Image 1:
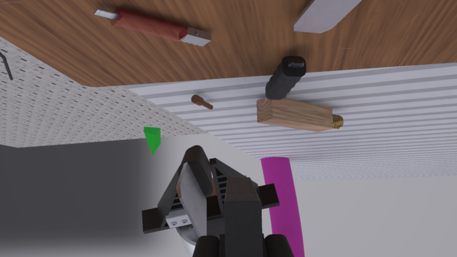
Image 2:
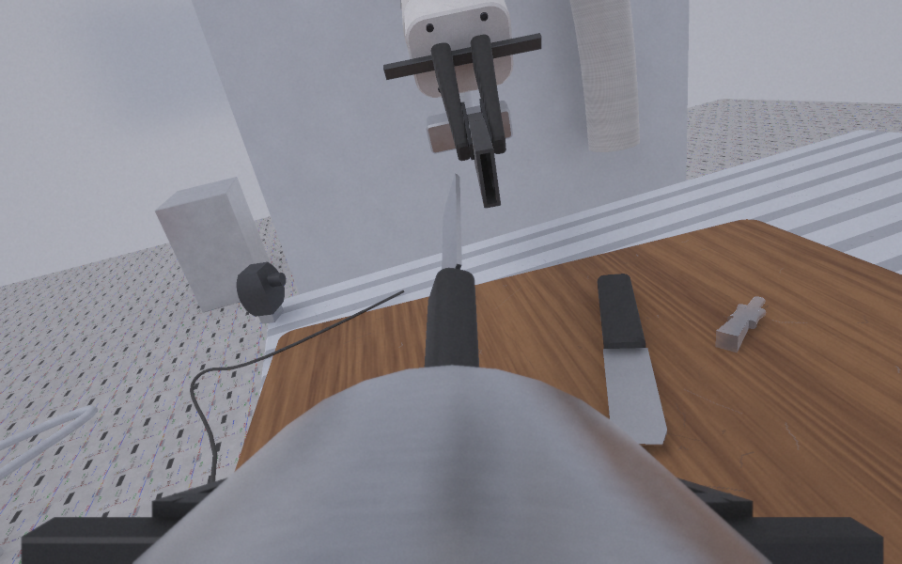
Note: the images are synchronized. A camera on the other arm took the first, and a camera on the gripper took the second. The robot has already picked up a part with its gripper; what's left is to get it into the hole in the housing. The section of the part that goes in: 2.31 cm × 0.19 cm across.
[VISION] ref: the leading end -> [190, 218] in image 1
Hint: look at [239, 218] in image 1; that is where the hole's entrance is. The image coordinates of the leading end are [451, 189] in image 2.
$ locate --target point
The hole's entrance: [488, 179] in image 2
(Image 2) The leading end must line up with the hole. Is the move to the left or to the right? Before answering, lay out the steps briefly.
Leading end at [451, 189], hole at [488, 179]
Gap along the axis ≈ 3.4 mm
Pushed straight in, it lands at [450, 186]
Its miss has a component of 38.4 px to the left
Scale that way ≈ 2.11 px/mm
Offset = 38.4 / 2.11 = 18.2 mm
=> right
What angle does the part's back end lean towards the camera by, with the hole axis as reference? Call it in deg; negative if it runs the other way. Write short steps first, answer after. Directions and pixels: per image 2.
If it were straight, the part would be seen about 25° from end-on
It's seen about 31° from end-on
Its back end leans 31 - 25 = 6° further from the camera, so its leading end points nearer to the camera
=> -6
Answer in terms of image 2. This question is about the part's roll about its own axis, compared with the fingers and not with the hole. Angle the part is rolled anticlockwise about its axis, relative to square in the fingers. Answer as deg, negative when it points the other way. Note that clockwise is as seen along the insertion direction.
-15
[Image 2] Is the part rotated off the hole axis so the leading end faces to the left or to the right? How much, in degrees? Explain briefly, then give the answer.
Leading end at [451, 189]
50 mm back along its center line: [450, 255]
If it were straight, that would be at [456, 244]
The difference has a component of 8.0 px to the left
At about 2.57 px/mm, that's 8.0 / 2.57 = 3.1 mm
Its back end leans asin(3.1 / 50) = 4° that way, so its leading end points to the right
=> right, 4°
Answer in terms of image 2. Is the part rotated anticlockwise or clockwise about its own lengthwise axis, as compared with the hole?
clockwise
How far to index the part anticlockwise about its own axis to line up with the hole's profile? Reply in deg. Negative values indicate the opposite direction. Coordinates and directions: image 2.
25
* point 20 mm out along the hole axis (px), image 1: [239, 209]
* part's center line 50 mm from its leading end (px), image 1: [194, 189]
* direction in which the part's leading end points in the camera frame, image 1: [0.05, 0.06, -1.00]
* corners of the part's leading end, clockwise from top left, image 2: [454, 173], [456, 173], [447, 204], [445, 203]
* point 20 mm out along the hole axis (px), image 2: [493, 198]
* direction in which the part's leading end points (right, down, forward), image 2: [0.00, -0.66, 0.75]
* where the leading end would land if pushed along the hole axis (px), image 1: [189, 220]
